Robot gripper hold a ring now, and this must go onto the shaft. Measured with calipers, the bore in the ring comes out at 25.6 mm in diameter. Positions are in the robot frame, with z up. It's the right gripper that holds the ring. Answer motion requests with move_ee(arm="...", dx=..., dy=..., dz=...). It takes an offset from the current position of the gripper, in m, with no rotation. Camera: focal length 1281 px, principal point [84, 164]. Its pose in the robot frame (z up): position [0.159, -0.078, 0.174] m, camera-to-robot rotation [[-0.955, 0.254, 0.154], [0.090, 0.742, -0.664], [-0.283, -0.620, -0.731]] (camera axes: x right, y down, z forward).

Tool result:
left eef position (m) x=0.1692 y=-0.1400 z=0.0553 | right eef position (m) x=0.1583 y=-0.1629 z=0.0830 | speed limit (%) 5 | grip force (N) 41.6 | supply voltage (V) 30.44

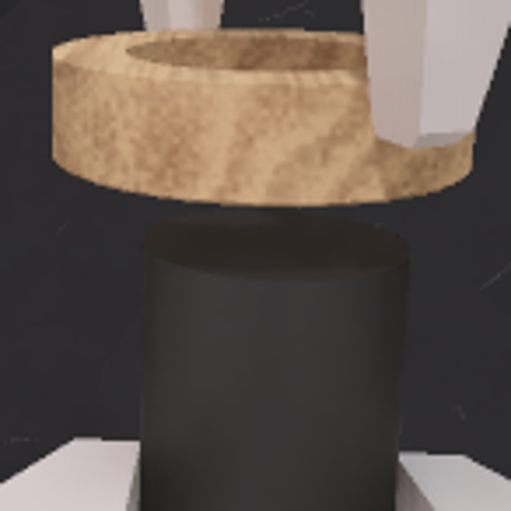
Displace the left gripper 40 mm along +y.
move_ee(arm="left", dx=0.0000, dy=0.0400, dz=0.0000)
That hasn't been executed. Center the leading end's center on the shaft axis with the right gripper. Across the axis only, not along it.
move_ee(arm="right", dx=-0.0017, dy=0.0030, dz=0.0017)
